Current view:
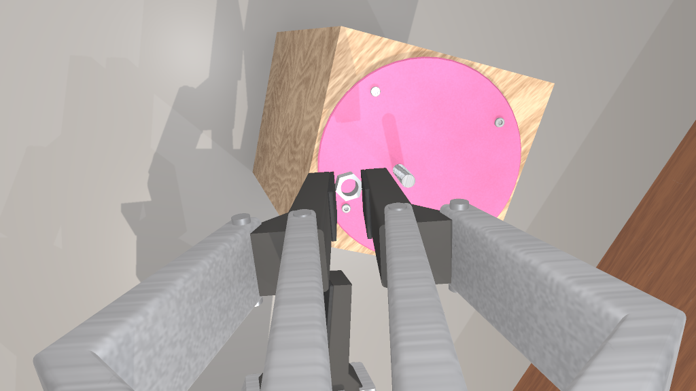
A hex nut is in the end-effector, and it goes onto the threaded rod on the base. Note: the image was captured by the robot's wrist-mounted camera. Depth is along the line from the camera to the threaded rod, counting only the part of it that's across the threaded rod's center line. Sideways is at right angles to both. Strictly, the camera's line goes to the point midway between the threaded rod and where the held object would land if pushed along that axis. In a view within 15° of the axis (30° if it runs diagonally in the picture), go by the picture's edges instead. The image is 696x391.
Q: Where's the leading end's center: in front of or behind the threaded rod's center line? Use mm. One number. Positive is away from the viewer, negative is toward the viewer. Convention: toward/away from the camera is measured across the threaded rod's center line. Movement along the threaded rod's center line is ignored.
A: -12.7
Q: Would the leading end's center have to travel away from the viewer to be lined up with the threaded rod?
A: yes
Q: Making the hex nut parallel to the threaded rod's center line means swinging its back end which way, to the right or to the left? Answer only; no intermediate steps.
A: left
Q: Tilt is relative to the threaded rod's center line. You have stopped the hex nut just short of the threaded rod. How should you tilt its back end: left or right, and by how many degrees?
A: Left, 7°
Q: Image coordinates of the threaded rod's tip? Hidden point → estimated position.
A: (408, 181)
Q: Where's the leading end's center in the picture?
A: (347, 184)
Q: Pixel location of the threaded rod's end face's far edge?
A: (411, 187)
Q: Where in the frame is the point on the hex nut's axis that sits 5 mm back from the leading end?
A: (349, 187)
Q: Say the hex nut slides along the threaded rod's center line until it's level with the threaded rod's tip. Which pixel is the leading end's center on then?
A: (346, 181)
